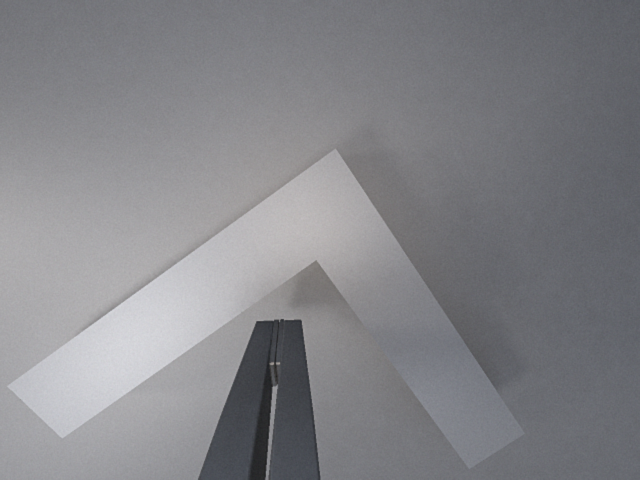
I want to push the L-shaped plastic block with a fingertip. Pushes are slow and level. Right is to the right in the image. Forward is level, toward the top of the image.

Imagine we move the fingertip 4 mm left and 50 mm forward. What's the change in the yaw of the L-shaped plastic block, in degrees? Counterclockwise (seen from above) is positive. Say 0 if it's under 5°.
-18

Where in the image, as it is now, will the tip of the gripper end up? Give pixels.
(263, 192)

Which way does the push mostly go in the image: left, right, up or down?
up

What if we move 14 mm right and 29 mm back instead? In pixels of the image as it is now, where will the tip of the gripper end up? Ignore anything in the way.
(317, 399)

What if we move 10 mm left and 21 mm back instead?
(255, 382)

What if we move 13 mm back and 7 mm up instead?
(279, 373)
